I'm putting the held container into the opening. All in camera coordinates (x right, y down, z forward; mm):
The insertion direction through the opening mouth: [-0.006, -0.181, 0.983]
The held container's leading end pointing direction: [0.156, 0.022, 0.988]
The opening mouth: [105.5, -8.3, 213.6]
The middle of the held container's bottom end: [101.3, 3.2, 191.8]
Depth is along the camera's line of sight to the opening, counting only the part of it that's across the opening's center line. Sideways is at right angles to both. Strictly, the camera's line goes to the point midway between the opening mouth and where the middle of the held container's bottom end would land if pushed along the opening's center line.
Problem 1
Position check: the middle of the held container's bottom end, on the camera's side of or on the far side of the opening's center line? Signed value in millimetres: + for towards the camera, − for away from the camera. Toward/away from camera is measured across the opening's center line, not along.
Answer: +2
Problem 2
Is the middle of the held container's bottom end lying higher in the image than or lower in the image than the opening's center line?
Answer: lower
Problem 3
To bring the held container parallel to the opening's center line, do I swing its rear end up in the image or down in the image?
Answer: down
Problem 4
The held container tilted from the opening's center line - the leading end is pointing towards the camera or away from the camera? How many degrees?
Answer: 13° away
